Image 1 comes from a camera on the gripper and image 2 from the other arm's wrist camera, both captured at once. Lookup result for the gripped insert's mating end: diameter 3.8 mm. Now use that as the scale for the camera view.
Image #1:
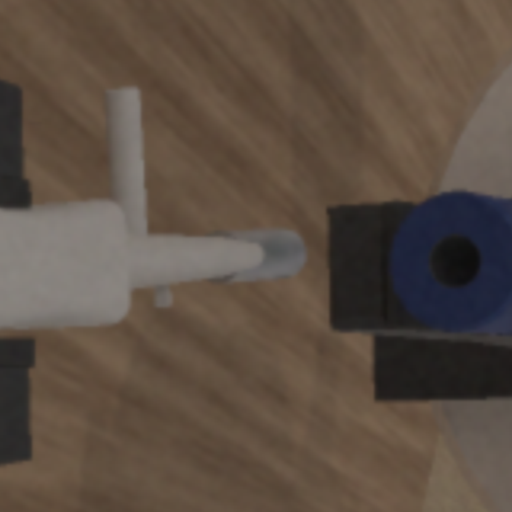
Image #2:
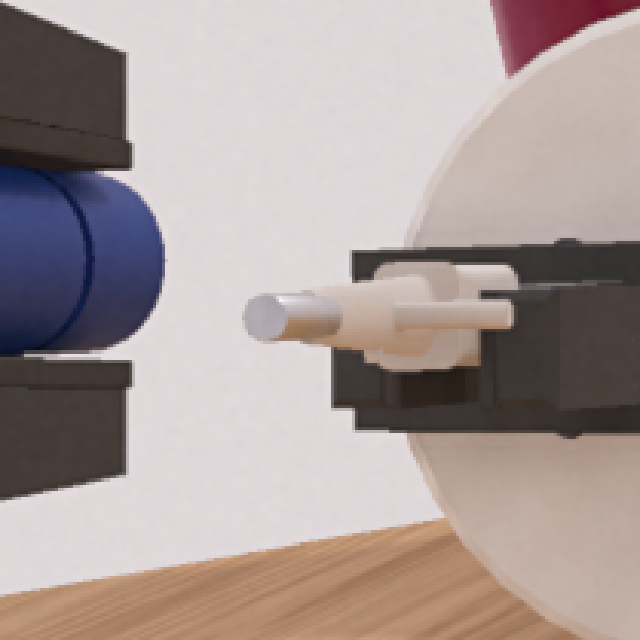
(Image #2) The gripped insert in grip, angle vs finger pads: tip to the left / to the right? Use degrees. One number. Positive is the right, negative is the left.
3
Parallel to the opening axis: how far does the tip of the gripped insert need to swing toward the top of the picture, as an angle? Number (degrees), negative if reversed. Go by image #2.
0
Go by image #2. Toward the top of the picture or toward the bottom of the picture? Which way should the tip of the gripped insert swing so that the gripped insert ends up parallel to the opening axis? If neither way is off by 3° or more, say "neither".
neither
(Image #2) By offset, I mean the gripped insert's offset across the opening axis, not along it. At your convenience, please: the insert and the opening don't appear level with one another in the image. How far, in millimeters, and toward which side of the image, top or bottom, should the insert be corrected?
Toward the top, 3.9 mm
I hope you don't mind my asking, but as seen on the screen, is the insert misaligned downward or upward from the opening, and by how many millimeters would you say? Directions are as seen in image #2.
Downward, 3.9 mm
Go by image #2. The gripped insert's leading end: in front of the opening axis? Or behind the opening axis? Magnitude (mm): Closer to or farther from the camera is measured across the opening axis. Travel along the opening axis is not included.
0.2 mm behind
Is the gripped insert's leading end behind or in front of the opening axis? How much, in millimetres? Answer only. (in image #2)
0.2 mm behind
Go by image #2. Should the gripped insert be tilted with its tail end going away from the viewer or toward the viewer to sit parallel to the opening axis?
Toward
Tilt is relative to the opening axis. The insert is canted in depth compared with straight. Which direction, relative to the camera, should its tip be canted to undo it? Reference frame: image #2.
Away from the camera
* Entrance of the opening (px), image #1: (454, 261)
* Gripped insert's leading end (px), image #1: (283, 253)
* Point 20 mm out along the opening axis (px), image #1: (369, 251)
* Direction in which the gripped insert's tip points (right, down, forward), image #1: [0.52, -0.07, 0.85]
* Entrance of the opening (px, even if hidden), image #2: (88, 262)
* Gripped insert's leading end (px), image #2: (264, 317)
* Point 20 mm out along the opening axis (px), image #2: (221, 265)
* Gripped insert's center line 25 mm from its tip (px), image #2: (373, 316)
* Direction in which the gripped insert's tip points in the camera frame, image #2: [-0.45, 0.03, -0.89]
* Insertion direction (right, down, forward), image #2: [-0.50, 0.04, -0.86]
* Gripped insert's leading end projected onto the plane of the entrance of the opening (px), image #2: (86, 321)
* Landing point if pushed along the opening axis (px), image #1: (410, 266)
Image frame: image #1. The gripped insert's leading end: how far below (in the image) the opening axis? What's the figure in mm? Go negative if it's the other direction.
0.8
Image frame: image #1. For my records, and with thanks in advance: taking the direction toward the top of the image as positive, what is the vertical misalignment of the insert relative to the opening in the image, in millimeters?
-0.8 mm
